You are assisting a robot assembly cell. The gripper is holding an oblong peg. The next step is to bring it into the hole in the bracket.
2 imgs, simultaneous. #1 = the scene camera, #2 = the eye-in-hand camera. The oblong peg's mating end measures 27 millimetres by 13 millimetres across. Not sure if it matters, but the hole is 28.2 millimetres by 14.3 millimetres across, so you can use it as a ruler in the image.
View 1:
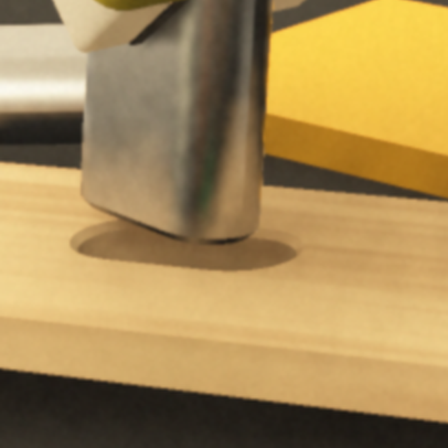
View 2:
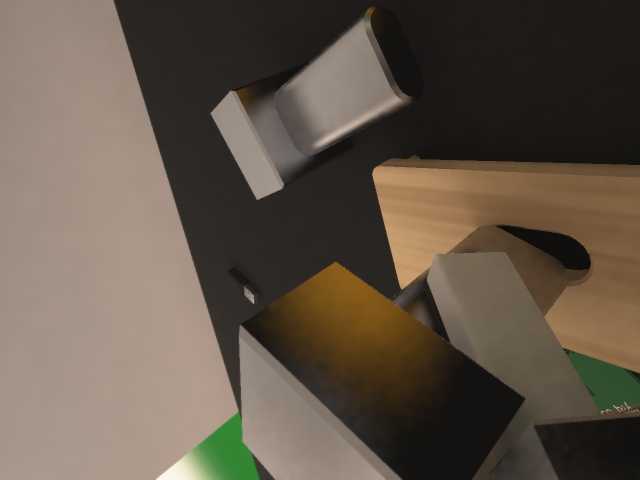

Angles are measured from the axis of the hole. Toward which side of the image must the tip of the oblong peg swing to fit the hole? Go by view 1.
Right
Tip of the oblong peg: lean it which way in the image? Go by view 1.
Right
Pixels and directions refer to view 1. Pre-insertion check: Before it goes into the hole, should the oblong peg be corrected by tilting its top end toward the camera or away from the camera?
Its top end should be tilted 2° toward the camera.
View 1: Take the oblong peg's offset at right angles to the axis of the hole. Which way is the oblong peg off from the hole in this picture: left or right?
left
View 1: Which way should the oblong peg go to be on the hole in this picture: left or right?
right
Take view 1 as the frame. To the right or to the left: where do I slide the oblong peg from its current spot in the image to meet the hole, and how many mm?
To the right, 2.0 mm
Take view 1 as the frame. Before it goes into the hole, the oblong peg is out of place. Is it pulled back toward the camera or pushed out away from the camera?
Pushed out
